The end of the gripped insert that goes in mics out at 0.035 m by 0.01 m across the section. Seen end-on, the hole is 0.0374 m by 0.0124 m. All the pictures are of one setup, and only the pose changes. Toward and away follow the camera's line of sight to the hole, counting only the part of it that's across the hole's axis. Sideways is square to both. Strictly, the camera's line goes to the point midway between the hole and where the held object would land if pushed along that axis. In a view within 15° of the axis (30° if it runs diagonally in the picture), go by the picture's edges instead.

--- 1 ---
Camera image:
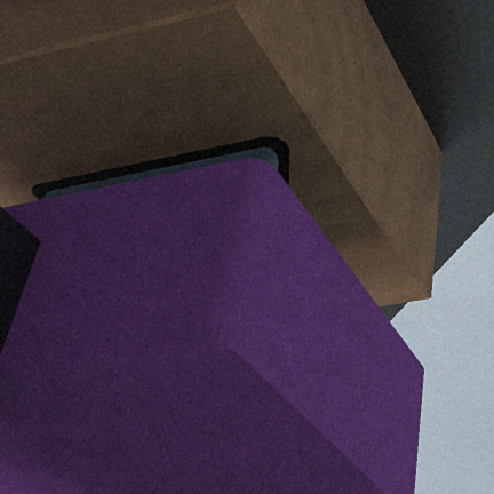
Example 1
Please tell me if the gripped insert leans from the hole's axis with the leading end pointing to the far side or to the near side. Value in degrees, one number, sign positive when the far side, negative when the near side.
0
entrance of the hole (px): (176, 192)
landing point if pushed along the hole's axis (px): (176, 192)

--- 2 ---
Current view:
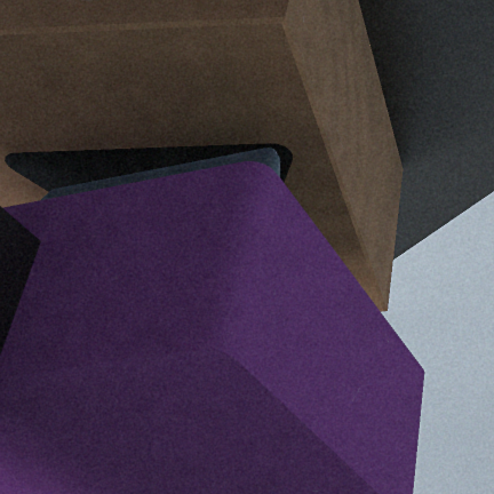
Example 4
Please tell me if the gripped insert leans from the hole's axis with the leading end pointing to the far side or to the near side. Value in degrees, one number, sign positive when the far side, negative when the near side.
-1
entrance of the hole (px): (161, 181)
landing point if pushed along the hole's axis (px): (179, 188)

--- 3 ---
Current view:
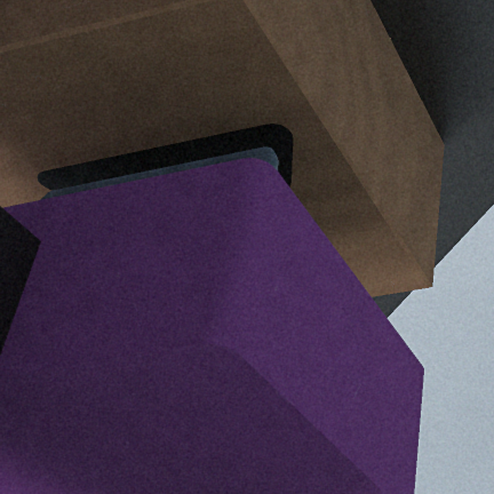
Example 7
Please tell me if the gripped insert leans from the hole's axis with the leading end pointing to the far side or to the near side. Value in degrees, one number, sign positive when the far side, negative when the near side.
0
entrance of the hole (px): (180, 179)
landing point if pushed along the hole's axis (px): (179, 179)

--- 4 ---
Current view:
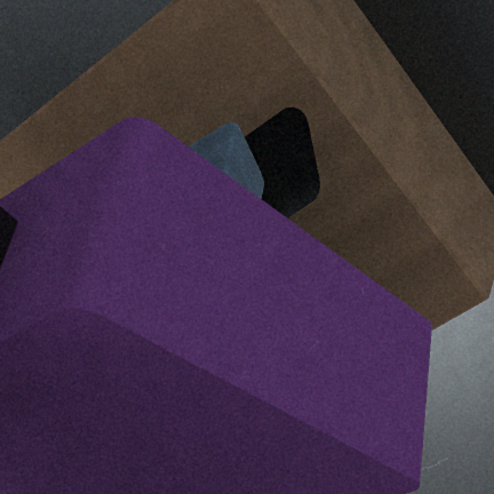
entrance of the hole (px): (226, 205)
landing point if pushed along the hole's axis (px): (202, 167)

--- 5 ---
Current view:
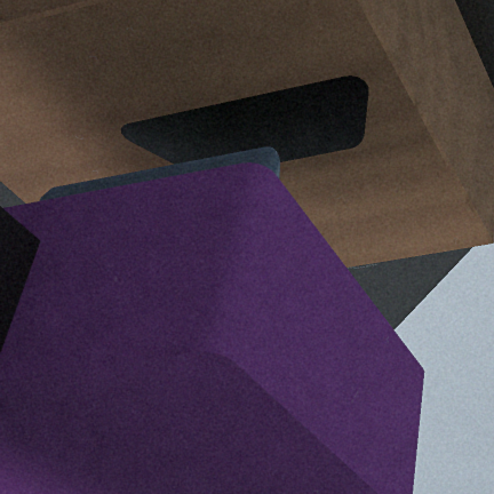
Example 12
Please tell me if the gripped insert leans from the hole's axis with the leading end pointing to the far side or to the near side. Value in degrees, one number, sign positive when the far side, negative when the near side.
0
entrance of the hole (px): (257, 132)
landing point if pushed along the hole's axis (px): (196, 129)

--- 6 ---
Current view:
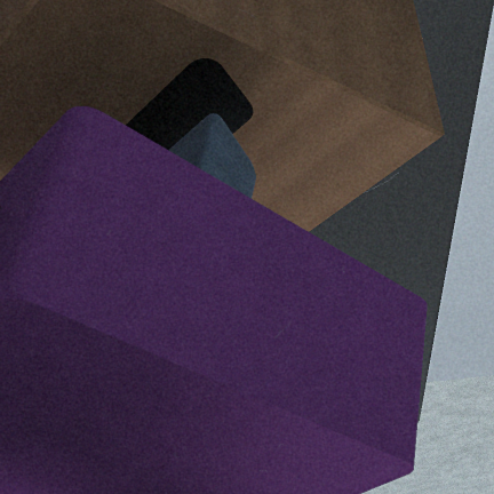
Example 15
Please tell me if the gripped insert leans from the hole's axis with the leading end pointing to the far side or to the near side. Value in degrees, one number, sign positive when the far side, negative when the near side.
7
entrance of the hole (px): (161, 146)
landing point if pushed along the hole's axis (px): (168, 138)
